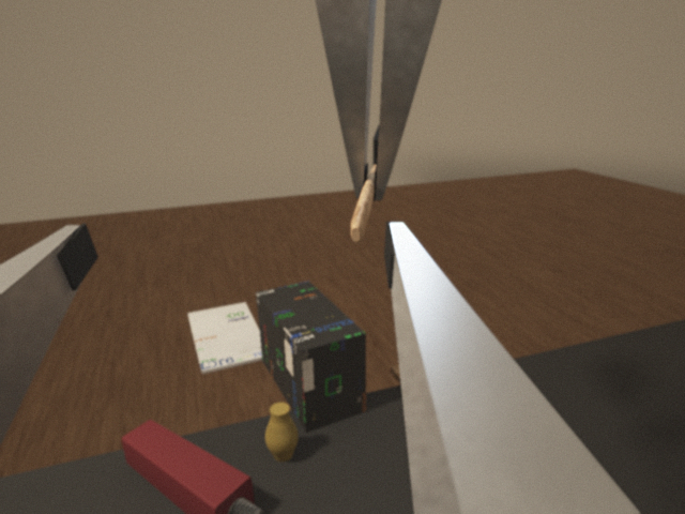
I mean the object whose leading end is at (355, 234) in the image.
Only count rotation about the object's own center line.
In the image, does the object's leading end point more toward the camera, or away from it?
toward
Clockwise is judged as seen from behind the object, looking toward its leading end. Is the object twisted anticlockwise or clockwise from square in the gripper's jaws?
clockwise
